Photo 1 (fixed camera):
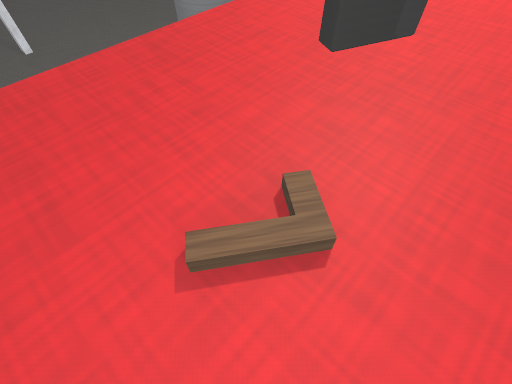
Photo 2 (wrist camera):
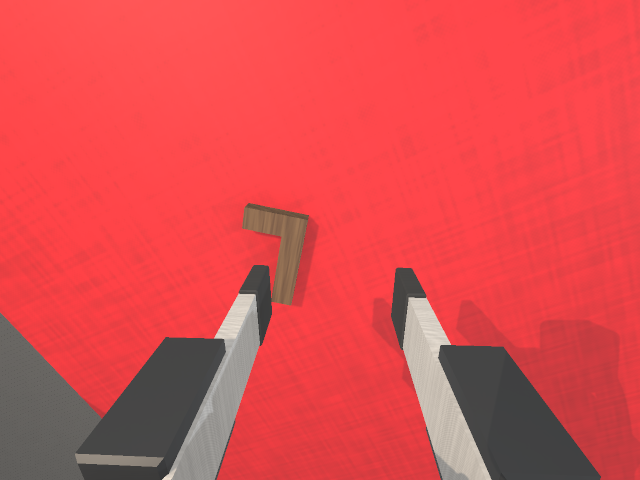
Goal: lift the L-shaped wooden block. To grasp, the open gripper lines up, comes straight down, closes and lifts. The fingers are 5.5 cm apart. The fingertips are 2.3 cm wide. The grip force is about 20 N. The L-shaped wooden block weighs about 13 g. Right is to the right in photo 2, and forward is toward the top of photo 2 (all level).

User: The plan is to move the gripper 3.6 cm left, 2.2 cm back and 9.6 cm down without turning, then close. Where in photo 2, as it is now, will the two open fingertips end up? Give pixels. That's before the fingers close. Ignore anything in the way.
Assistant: (250, 250) and (321, 252)

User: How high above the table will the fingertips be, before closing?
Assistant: 0.6 cm

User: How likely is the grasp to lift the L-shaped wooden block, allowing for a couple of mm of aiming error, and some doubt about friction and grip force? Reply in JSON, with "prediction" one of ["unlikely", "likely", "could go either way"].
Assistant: {"prediction": "likely"}

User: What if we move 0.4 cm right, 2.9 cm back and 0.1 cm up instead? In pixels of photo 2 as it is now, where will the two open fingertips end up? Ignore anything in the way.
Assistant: (282, 343) and (397, 346)

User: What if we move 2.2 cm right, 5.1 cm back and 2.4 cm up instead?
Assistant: (315, 420) and (442, 425)

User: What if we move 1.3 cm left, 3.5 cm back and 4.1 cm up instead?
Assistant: (220, 427) and (369, 432)

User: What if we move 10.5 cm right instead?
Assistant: (508, 295) and (637, 298)
